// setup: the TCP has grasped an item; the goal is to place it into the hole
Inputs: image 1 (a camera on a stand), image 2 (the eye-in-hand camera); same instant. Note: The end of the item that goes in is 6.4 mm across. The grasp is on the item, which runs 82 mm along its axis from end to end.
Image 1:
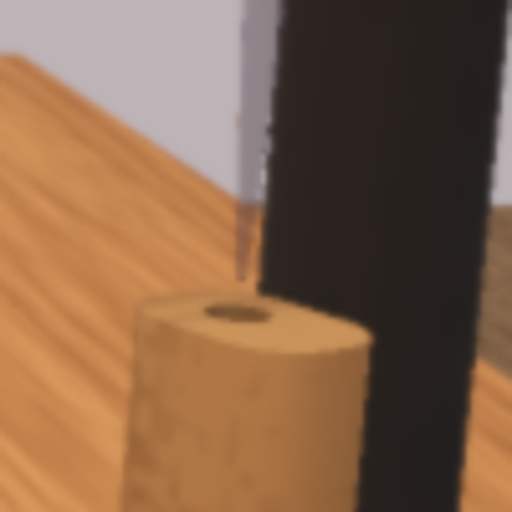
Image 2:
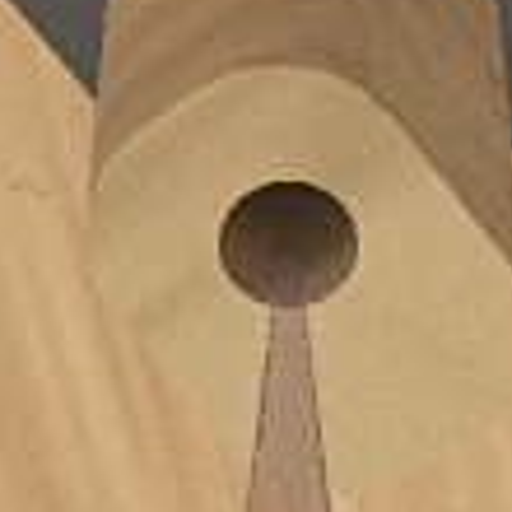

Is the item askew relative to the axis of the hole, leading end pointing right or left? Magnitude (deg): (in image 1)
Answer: 0°
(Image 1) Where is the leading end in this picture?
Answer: (240, 279)
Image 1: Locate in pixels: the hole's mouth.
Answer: (238, 313)
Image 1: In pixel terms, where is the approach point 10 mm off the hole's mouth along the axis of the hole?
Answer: (245, 226)
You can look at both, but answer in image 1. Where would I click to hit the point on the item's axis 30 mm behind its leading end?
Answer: (263, 14)
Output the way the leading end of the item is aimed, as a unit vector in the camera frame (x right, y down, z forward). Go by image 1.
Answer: [-0.07, 0.99, 0.15]
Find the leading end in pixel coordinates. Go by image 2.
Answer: (288, 269)
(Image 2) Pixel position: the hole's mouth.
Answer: (288, 245)
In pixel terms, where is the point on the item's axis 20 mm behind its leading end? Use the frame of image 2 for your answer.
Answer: (288, 457)
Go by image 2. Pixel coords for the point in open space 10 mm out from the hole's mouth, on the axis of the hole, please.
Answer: (288, 332)
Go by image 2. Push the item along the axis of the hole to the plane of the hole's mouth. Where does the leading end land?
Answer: (288, 237)
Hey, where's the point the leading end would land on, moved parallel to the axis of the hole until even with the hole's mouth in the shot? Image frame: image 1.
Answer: (237, 312)
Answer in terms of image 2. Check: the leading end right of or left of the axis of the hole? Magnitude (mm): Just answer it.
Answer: 0.0 mm
